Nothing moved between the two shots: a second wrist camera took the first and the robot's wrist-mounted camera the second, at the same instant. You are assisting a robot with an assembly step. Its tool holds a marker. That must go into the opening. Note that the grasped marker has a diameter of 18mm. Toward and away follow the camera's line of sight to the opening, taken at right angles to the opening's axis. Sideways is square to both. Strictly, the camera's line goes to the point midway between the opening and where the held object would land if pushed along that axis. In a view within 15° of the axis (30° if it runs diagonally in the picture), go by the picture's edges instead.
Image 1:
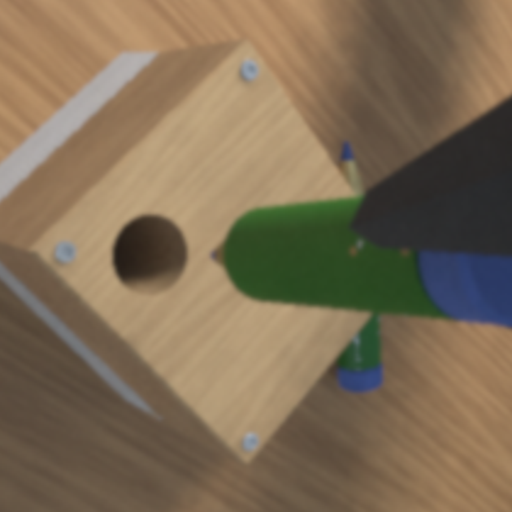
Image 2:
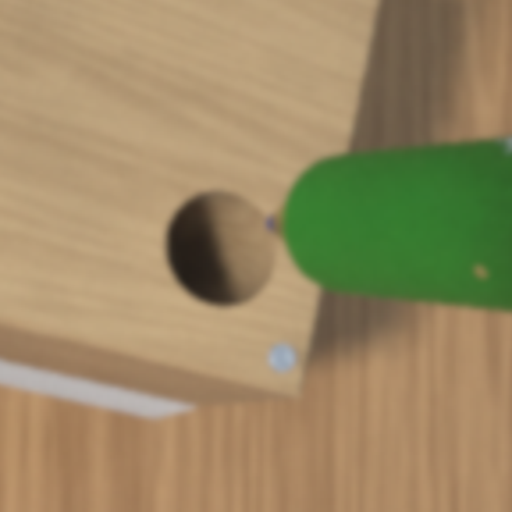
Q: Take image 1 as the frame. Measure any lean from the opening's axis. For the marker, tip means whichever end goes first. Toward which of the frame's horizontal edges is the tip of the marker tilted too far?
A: Toward the bottom edge
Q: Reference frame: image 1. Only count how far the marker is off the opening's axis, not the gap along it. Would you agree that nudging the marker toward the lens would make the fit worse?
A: No
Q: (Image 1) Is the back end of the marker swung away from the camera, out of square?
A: No
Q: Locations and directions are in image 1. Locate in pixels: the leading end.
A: (214, 255)
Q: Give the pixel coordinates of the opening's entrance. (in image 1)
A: (150, 254)
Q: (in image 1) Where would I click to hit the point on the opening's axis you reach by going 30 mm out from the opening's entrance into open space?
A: (211, 270)
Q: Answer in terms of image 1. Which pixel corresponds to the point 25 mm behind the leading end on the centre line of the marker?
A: (264, 254)
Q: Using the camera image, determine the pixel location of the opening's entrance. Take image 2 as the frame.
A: (222, 248)
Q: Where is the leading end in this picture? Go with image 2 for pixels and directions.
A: (272, 223)
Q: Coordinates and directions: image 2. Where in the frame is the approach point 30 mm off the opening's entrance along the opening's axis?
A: (299, 221)
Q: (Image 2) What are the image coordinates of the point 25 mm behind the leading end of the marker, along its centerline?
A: (344, 223)
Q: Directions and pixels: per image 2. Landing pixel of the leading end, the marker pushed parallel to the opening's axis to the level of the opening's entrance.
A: (202, 248)
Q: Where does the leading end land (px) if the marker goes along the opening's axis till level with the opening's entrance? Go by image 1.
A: (157, 242)
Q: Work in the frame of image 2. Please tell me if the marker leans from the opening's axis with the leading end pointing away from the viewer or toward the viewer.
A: away
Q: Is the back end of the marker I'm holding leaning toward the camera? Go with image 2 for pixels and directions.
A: Yes.
